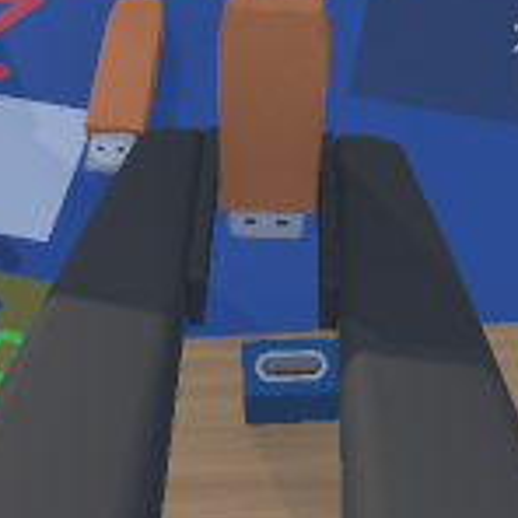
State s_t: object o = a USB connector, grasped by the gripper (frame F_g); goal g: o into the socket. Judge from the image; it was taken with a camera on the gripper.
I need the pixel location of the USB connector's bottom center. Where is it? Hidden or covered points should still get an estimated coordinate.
(266, 229)
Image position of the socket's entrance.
(291, 366)
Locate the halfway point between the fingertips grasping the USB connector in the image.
(269, 149)
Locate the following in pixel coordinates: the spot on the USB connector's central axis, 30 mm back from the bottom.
(273, 53)
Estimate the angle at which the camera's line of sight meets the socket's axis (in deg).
24 deg
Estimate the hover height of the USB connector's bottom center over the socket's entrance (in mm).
42.9 mm
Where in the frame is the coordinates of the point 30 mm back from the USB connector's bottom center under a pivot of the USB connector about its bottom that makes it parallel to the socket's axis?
(263, 67)
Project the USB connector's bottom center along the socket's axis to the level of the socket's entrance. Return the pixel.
(268, 388)
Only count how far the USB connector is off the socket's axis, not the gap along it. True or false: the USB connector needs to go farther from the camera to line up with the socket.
True
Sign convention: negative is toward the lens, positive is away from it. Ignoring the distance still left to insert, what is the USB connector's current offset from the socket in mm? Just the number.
-3.3
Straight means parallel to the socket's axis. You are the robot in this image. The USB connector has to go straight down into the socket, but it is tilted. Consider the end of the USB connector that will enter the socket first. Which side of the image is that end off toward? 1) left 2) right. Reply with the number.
1
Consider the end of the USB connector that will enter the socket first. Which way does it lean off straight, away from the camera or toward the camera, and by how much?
Toward the camera, 3°
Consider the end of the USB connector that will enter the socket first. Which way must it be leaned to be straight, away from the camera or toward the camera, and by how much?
Away from the camera, 3°
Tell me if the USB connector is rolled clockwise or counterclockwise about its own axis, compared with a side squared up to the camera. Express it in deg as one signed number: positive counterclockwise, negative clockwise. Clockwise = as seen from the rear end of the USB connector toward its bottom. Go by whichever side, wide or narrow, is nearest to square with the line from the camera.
0
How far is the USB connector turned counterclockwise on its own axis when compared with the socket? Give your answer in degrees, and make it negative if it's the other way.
-5
